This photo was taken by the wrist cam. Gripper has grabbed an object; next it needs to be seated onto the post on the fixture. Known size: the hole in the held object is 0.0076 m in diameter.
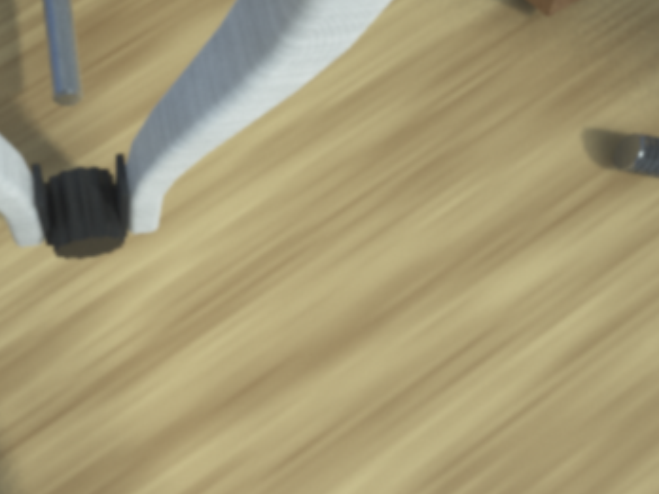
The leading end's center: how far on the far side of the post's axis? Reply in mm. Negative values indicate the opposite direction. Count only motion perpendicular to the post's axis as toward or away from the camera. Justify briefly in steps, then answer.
Leading end at (78, 180), post at (68, 100)
Gap along the axis ≈ 22.7 mm
Pushed straight on, it lands at (68, 88)
Its miss has a component of 11.7 px closer to the camera
Scale that way ≈ 2.19 px/mm
Offset = 11.7 / 2.19 = 5.3 mm
Final answer: -5.3
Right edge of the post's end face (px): (80, 98)
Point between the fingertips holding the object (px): (85, 223)
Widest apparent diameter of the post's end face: 24 px
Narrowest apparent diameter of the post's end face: 12 px
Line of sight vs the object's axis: 68°
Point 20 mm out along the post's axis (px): (77, 178)
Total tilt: 2°
